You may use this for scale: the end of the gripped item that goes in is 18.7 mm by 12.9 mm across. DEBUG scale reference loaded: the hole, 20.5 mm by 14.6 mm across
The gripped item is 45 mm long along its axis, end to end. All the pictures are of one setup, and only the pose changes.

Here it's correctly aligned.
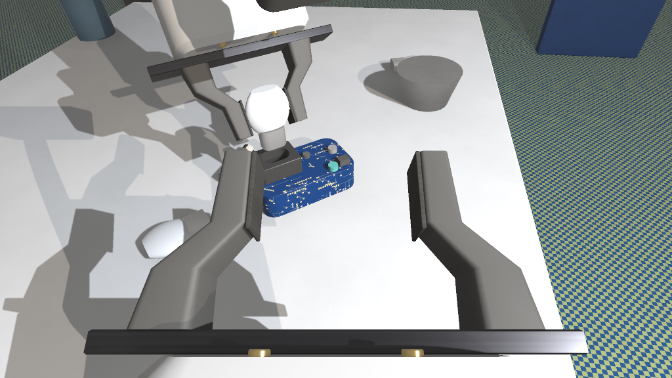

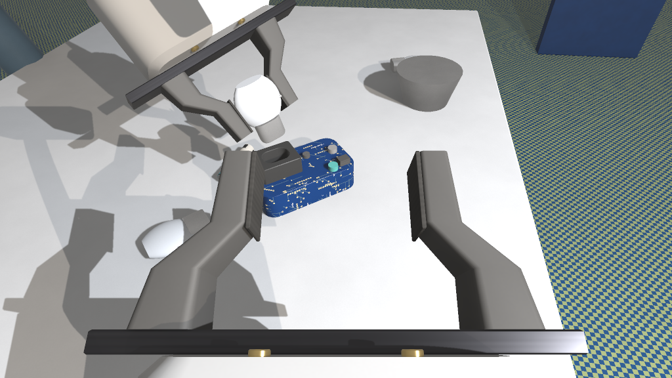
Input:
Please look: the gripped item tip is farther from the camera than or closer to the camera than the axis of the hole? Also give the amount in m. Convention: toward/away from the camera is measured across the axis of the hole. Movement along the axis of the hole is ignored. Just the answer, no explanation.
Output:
closer, 0.0023 m
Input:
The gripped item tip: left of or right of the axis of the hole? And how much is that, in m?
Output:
right, 0.0006 m
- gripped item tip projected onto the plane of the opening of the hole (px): (276, 156)

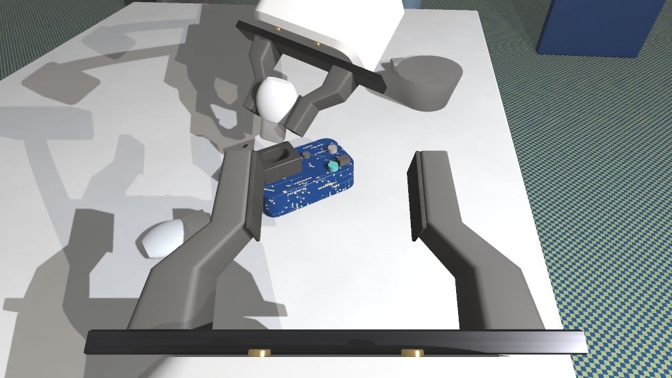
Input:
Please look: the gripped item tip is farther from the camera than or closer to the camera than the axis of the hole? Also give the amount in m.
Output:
farther, 0.0099 m
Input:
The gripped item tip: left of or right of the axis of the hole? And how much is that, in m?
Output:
left, 0.0003 m
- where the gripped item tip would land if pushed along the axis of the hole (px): (273, 147)

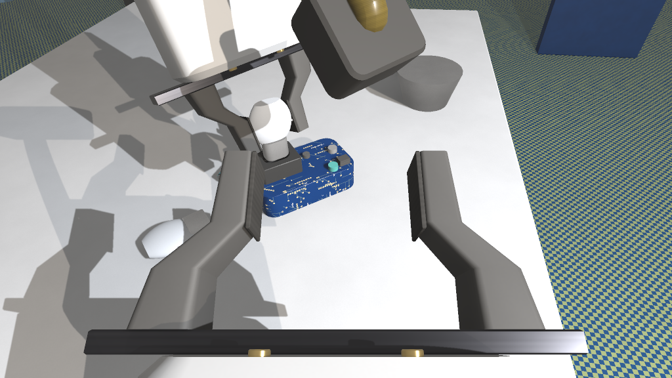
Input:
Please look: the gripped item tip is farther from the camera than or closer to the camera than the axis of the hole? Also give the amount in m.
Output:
farther, 0.0002 m
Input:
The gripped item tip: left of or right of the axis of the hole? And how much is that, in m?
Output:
right, 0.0006 m
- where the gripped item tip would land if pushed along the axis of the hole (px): (276, 154)

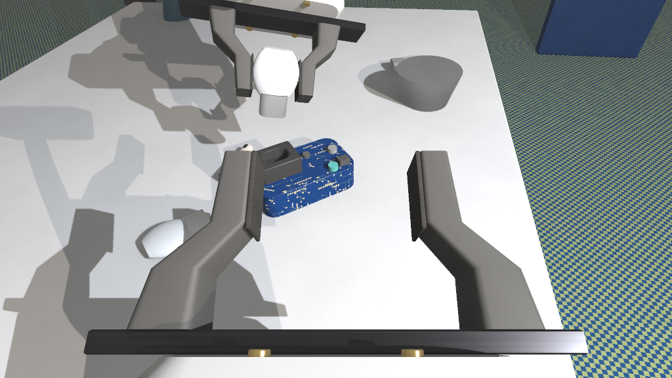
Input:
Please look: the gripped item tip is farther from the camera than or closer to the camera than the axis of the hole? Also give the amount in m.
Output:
farther, 0.0050 m
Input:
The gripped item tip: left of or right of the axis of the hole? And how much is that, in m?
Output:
right, 0.0025 m
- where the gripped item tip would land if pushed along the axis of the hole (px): (278, 150)

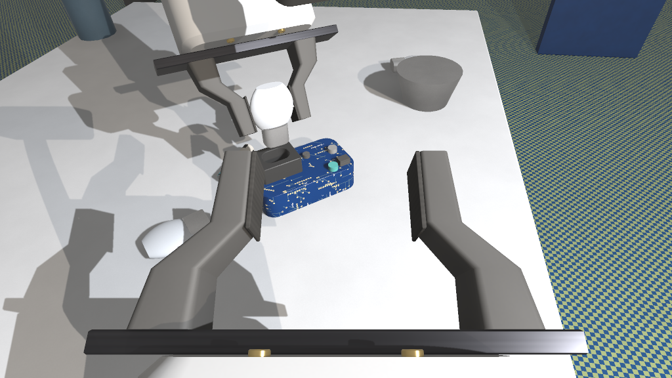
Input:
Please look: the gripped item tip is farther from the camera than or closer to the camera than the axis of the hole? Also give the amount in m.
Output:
farther, 0.0019 m
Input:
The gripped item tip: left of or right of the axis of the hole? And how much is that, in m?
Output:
right, 0.0022 m
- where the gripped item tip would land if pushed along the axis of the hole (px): (278, 153)

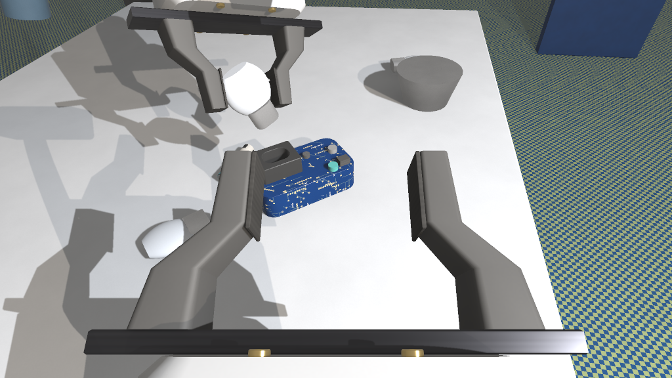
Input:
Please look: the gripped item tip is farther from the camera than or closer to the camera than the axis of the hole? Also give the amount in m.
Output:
farther, 0.0055 m
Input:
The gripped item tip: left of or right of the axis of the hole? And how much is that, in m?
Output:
left, 0.0016 m
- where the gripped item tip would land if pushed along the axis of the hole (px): (272, 151)

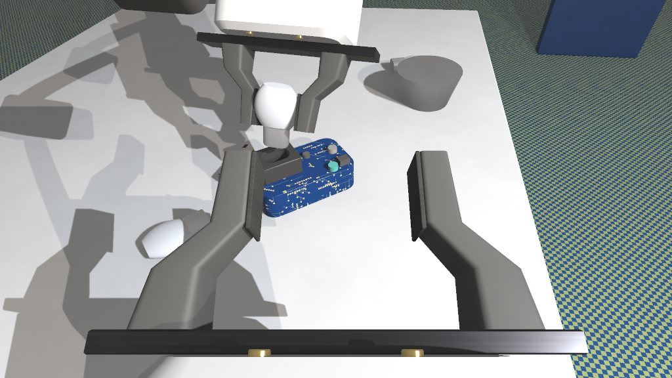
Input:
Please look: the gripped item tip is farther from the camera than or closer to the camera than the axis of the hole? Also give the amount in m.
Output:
closer, 0.0012 m
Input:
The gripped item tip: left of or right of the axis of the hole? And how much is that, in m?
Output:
right, 0.0019 m
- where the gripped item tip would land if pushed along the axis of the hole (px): (278, 155)
